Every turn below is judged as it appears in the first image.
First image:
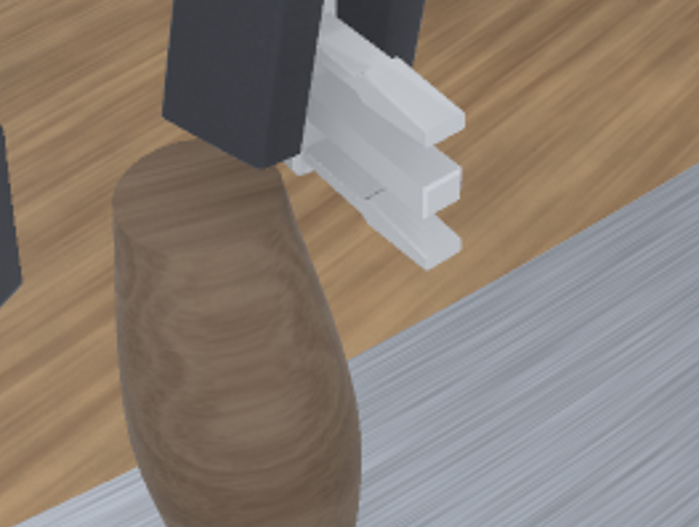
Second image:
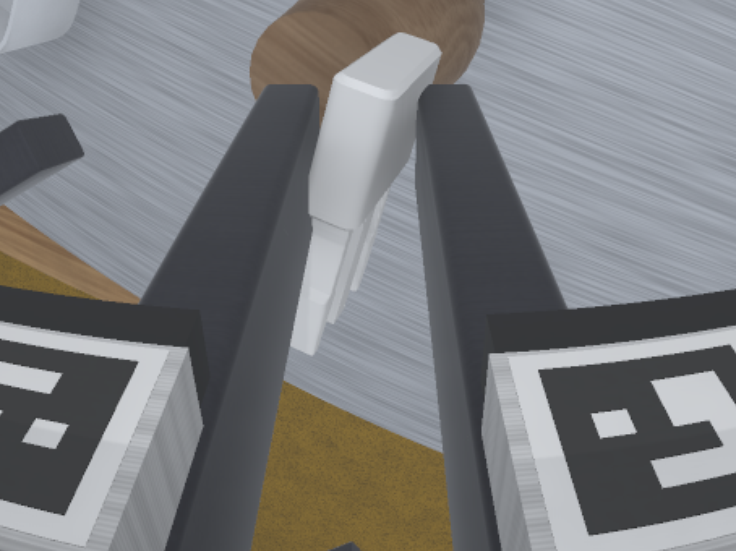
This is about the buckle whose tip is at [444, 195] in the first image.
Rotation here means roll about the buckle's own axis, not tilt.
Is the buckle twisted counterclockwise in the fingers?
Yes
